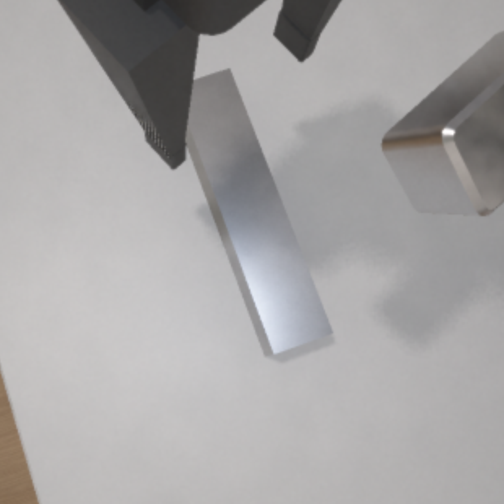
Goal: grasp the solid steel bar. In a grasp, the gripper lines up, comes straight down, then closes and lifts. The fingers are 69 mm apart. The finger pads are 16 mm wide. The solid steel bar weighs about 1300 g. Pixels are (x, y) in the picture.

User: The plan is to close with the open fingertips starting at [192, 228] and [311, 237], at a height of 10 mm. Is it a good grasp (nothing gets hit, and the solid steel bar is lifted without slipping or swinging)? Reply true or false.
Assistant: false
